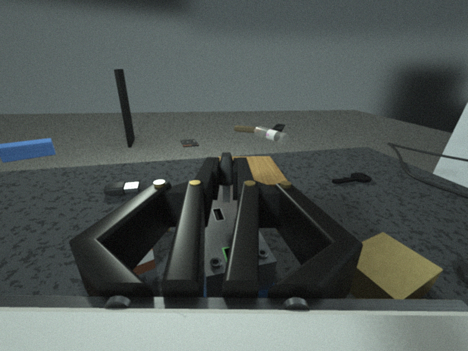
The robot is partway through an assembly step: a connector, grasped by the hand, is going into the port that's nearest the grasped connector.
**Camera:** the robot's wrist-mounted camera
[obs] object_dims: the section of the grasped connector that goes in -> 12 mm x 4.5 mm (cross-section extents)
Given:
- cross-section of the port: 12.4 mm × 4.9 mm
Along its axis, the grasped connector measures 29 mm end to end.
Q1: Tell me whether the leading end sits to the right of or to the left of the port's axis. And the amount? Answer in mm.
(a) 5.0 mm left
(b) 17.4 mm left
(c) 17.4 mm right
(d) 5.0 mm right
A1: d
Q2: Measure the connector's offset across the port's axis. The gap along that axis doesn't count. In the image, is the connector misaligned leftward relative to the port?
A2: No
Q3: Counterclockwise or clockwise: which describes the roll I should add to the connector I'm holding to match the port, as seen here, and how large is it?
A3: Counterclockwise, 17°.
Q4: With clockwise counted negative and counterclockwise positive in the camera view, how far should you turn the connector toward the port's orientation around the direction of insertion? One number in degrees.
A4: +17°
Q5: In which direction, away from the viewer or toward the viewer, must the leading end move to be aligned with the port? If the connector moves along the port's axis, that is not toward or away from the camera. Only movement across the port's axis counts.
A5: Toward
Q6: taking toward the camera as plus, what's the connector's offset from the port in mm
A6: -5.5 mm
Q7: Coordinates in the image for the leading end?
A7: (226, 198)
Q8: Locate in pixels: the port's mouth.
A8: (218, 214)
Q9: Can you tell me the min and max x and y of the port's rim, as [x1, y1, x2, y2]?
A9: [212, 208, 224, 220]
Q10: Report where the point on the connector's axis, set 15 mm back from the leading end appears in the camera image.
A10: (226, 176)
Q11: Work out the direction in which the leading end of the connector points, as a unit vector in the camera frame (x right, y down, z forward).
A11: [-0.01, 0.92, 0.38]
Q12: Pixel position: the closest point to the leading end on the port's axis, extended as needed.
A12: (218, 202)
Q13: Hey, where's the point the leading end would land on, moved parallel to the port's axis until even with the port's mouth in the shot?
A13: (226, 209)
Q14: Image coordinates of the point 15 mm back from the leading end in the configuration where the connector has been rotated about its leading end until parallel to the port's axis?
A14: (227, 177)
